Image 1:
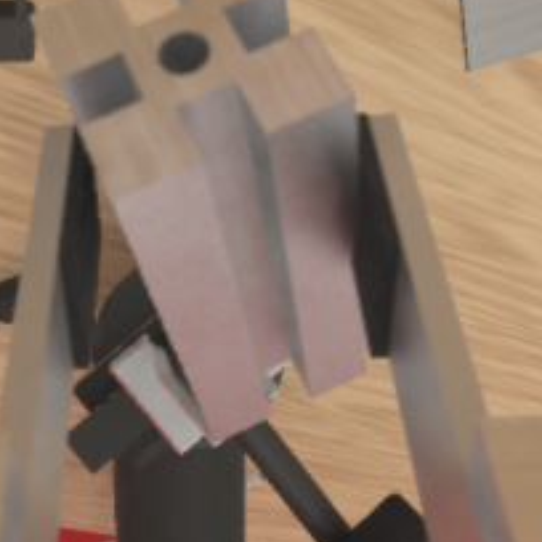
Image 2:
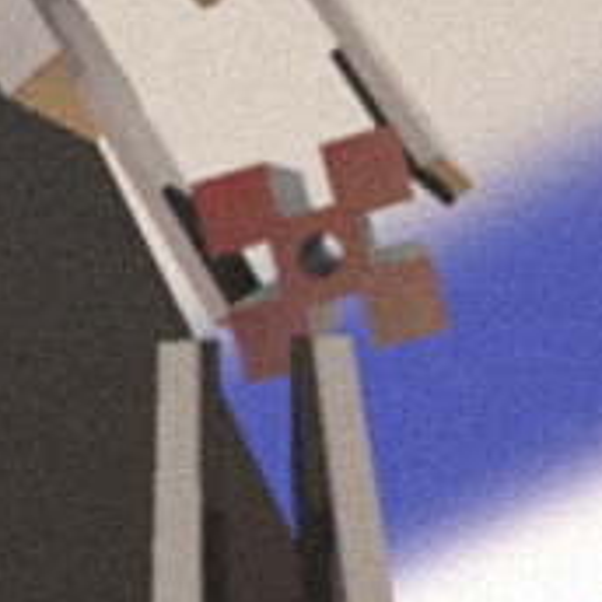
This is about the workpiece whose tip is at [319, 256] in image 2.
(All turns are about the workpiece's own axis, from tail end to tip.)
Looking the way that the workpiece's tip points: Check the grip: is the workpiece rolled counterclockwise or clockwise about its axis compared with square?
Counterclockwise
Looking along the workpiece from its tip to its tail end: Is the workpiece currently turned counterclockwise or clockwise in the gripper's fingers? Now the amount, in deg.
Clockwise, 21°
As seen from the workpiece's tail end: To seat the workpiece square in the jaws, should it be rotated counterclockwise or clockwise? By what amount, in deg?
Clockwise, 21°
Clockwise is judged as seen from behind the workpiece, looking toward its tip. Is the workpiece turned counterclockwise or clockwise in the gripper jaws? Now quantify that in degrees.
Counterclockwise, 21°
